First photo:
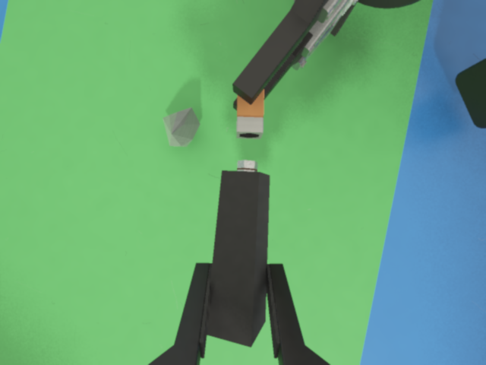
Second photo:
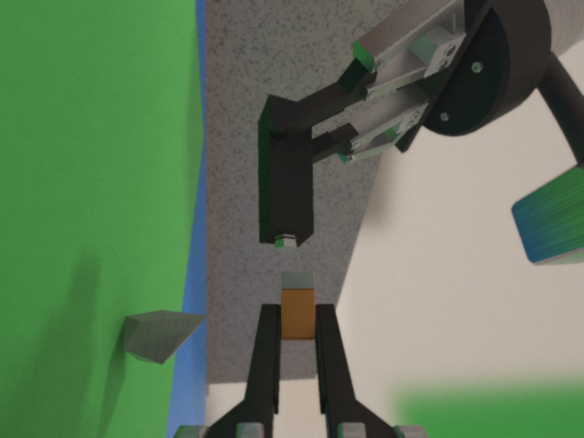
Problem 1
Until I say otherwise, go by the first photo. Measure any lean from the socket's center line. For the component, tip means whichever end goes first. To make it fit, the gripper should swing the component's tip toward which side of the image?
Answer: Left
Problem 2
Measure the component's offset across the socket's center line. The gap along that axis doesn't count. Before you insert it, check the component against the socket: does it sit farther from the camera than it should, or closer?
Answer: Farther
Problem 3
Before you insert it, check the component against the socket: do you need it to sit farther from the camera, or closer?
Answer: Closer
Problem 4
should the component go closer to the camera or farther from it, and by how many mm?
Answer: closer to the camera, 4.7 mm
